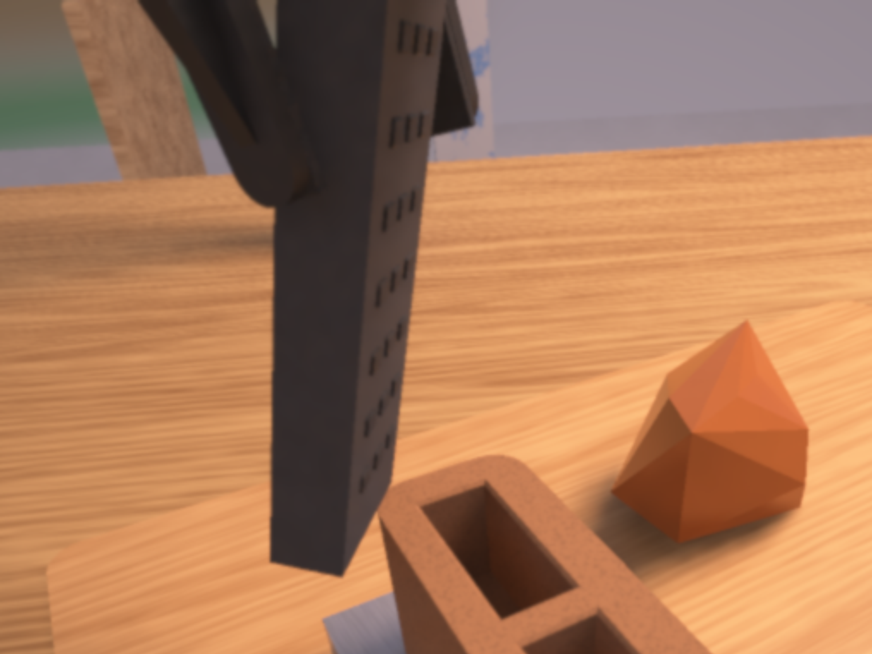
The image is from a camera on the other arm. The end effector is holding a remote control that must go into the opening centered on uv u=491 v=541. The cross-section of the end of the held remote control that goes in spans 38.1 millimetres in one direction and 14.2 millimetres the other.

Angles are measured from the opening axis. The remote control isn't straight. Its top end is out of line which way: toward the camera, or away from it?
away
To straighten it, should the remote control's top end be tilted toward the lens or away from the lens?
Toward the lens, 3.7 degrees.
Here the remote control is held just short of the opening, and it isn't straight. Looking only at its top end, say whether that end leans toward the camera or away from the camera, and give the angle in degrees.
Away from the camera, 3.7°
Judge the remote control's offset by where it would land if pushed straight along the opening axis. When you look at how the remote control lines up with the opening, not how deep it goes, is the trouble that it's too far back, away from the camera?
Yes
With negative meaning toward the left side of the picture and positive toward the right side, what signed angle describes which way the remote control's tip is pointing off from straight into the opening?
-13.7°
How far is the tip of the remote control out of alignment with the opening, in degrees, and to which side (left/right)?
13.7 degrees, left
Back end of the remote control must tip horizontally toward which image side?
Left
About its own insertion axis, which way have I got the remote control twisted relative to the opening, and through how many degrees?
Clockwise, through 34.9 degrees.
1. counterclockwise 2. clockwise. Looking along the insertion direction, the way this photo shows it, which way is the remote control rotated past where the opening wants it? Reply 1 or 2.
2
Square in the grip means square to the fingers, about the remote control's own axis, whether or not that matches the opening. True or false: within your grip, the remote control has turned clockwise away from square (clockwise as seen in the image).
False
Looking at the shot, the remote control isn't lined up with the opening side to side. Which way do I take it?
Right
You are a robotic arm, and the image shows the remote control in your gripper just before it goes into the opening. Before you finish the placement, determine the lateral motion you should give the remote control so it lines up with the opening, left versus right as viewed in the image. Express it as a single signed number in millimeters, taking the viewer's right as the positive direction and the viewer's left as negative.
+31 mm
